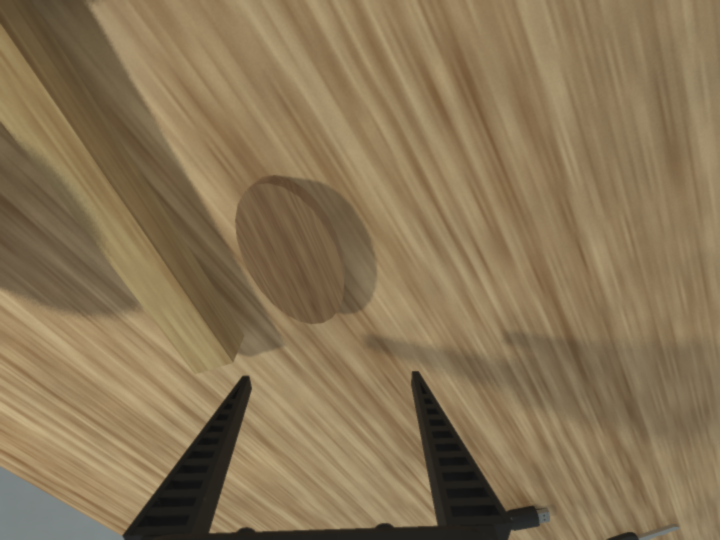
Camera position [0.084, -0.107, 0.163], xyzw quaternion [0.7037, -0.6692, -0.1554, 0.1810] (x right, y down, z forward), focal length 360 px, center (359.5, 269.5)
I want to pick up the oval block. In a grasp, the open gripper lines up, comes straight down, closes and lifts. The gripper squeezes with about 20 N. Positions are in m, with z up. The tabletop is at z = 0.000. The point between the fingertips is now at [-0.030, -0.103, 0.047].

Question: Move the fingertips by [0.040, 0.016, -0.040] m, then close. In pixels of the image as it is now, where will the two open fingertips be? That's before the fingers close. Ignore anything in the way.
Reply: [229, 257] and [375, 254]

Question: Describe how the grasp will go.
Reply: It's held firmly, and lifts cleanly.

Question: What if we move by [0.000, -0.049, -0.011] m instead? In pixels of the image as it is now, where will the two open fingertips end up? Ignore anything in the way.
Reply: [365, 366] and [513, 363]

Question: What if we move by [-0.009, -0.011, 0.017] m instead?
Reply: [270, 430] and [442, 425]
